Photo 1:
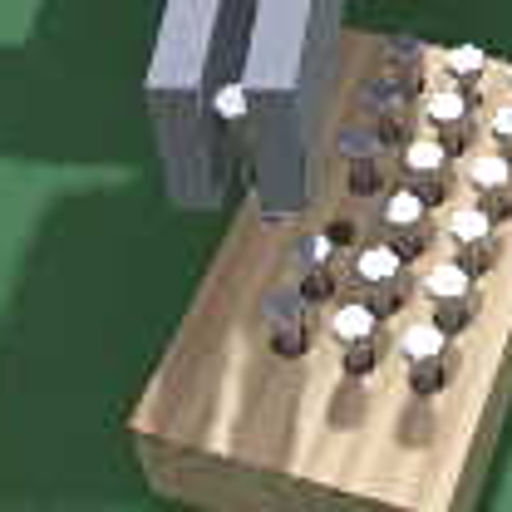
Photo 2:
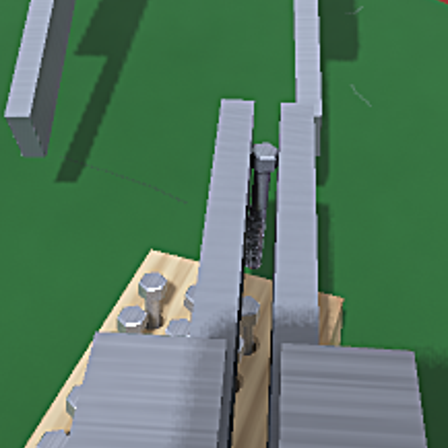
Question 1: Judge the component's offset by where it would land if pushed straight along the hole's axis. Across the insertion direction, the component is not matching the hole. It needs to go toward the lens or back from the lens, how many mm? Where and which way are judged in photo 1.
Back from the lens, 11.9 mm.
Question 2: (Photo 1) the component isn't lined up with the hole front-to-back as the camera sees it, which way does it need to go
back, away from the camera
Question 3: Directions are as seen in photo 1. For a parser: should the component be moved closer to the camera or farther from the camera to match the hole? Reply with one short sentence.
It should be moved farther from the camera.
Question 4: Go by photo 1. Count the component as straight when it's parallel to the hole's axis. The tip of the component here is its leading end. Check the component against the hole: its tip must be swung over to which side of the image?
Left
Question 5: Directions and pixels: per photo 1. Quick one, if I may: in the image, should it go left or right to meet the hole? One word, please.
right
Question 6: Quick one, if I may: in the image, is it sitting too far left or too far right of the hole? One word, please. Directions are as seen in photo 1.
left
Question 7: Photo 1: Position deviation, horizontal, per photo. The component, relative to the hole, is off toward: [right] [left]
Left
